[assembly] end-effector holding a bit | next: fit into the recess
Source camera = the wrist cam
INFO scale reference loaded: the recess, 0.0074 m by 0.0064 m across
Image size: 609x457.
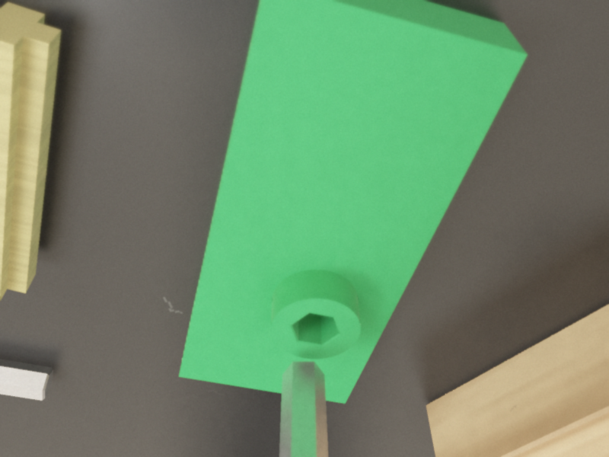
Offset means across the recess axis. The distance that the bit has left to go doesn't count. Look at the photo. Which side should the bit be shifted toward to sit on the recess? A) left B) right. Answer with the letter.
B
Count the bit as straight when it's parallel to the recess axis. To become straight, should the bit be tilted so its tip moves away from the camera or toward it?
It should be tilted so its tip moves toward the camera.
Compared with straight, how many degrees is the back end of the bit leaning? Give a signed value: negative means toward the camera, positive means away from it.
-6°
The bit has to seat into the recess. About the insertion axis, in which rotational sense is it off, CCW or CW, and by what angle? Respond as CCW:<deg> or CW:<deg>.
CCW:15
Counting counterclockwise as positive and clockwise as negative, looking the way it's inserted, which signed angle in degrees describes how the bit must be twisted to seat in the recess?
-15°
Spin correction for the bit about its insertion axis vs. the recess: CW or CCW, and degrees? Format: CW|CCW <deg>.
CW 15
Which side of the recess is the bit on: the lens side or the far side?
the far side
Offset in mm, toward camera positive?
-7.1 mm
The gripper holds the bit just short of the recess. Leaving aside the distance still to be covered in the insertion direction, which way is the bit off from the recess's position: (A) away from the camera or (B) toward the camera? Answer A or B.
A
